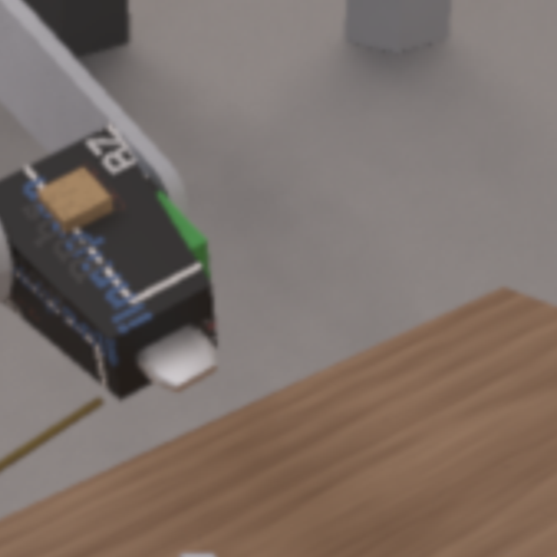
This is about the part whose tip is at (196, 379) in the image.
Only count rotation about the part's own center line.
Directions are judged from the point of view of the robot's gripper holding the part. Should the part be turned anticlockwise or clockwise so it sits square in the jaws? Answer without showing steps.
Anticlockwise
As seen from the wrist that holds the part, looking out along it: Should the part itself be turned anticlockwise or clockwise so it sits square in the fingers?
Anticlockwise
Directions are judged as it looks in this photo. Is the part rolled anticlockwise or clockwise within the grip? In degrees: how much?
Anticlockwise, 16°
